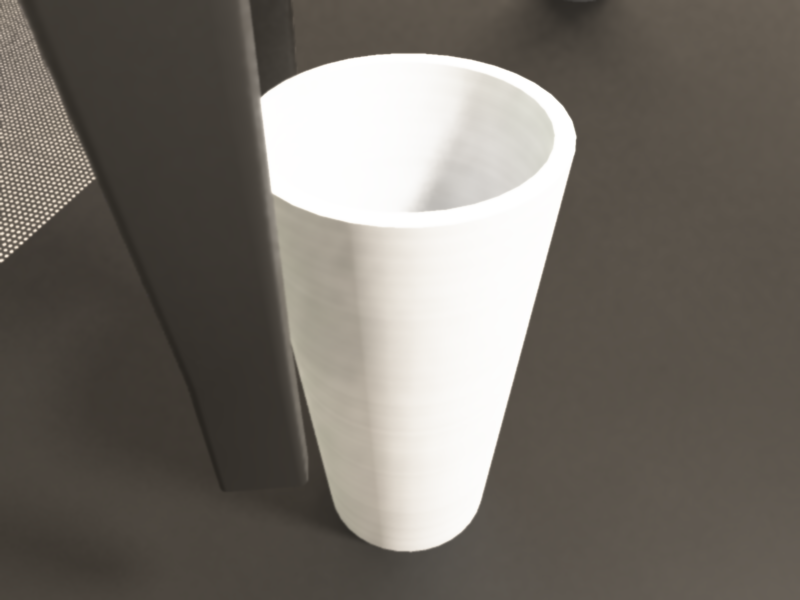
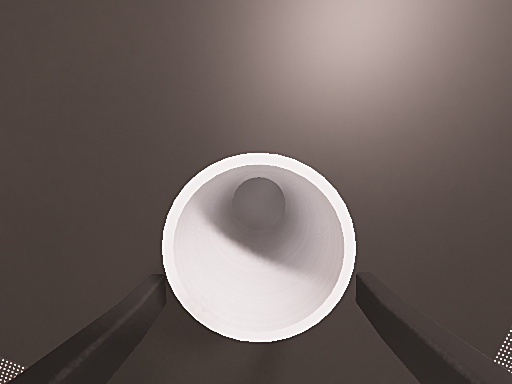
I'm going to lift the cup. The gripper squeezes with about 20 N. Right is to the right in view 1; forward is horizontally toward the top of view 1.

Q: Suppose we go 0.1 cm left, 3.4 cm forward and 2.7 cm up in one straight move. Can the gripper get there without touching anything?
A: No.
